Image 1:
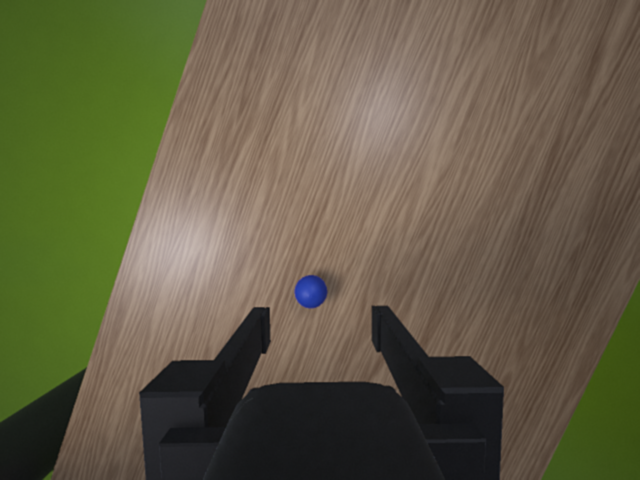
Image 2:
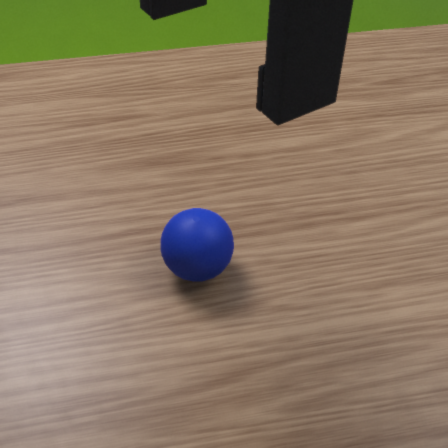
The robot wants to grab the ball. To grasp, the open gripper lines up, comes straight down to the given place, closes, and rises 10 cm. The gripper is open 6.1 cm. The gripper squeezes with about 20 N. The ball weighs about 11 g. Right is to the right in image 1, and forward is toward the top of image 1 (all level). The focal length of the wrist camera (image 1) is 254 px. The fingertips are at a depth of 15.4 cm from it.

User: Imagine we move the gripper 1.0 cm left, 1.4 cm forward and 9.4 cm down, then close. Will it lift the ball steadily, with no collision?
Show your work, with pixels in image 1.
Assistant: Open fingertips: [278, 269] and [341, 269]
Their height above the table: 1.9 cm
Way in: clear.
The fingers overlap it by 0.8 cm from their tips.
They meet a corner or a slope.
That's too steep for friction to hold.
Answer: No.
